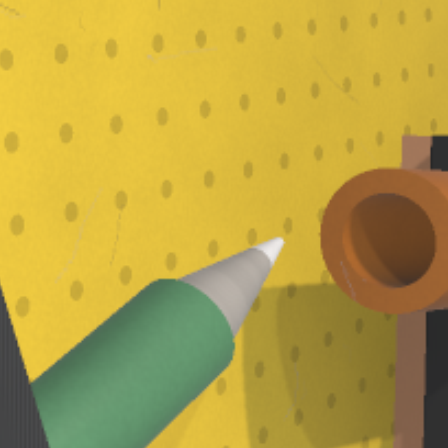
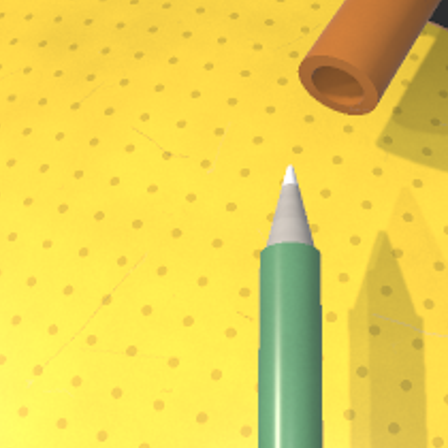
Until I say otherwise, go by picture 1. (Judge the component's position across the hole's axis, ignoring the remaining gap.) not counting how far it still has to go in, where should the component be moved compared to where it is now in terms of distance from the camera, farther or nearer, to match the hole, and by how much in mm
nearer, 2 mm
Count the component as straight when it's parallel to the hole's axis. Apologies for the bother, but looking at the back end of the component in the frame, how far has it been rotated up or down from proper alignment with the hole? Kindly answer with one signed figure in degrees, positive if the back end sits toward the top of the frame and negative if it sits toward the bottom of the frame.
-26.1°
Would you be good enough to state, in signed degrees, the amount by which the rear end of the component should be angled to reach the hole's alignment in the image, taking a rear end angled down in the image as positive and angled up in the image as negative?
-26.1°
